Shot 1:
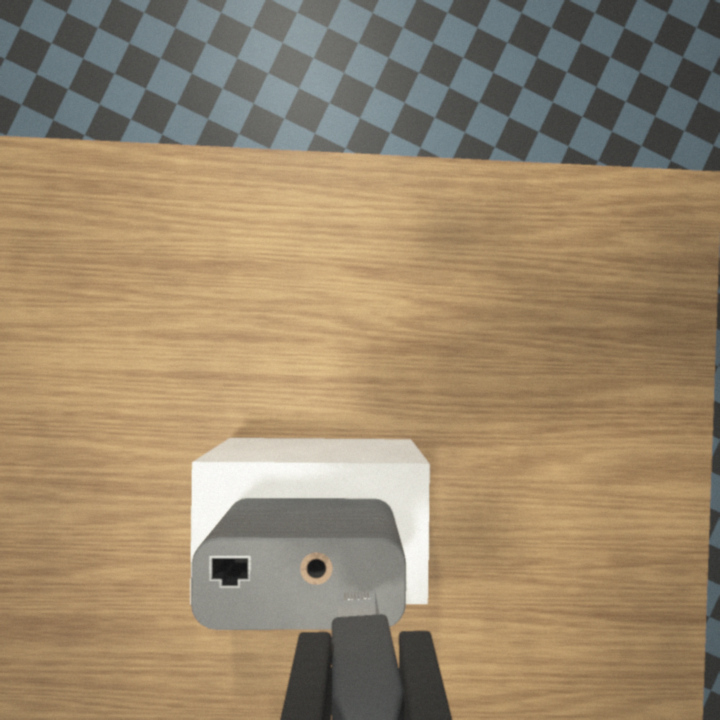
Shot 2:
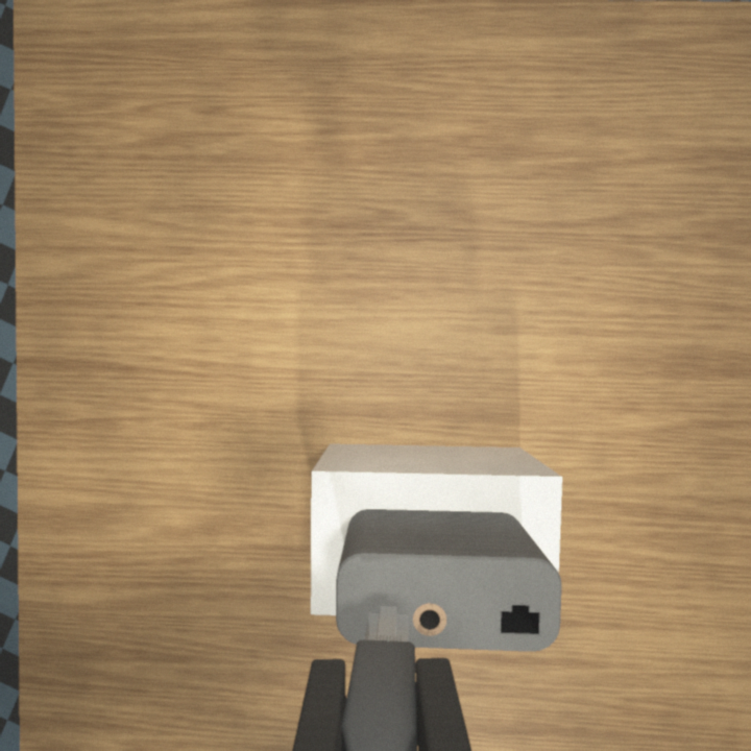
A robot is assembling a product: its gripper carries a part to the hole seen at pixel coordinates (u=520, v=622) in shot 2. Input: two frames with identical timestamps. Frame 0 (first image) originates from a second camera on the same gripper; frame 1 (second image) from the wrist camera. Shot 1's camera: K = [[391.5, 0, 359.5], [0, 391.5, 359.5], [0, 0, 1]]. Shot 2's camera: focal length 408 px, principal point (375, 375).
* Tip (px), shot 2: (388, 623)
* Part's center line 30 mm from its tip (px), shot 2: (381, 712)
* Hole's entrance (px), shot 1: (229, 568)
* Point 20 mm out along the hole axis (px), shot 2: (544, 671)
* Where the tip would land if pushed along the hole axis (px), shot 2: (388, 603)
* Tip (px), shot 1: (356, 602)
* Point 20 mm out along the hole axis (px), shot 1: (207, 606)
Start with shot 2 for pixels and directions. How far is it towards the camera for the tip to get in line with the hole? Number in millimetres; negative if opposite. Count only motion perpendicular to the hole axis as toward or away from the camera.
-15.7
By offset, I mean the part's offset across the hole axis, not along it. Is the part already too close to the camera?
Yes
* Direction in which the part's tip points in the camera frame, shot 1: [-0.08, 0.00, 1.00]
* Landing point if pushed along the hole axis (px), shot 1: (355, 583)
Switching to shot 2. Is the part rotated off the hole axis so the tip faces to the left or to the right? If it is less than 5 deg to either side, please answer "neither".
neither
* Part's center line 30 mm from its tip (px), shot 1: (364, 682)
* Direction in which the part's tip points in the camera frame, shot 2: [0.08, -0.05, 1.00]
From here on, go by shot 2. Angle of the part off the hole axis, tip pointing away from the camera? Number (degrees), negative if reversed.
0.8
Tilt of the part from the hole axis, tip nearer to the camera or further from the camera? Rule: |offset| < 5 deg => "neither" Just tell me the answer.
neither
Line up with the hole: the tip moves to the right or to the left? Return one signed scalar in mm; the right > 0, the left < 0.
38.7
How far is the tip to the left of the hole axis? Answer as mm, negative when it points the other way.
38.7
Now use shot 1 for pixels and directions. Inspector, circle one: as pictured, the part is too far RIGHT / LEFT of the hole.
Right
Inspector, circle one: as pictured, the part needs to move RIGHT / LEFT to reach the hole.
Left
